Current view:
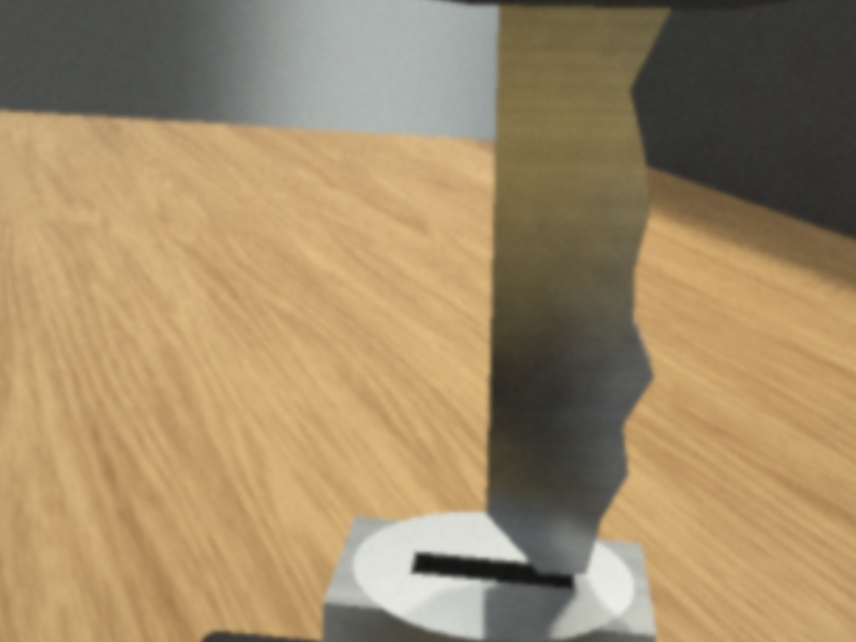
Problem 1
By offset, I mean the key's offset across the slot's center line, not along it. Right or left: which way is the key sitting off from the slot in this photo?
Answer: right
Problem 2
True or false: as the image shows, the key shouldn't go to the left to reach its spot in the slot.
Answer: False
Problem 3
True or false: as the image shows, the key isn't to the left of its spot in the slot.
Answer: True
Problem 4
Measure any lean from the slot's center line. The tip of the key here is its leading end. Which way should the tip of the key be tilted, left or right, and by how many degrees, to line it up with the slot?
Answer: Left, 3 degrees
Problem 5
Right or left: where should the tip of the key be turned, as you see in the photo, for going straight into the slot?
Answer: left
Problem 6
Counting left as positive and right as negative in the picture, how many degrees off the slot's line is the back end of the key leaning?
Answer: 3°
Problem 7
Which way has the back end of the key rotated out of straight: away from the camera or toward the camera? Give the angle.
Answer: Toward the camera, 7°
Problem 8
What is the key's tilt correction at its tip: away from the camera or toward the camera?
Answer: The tip needs 7° toward the camera.
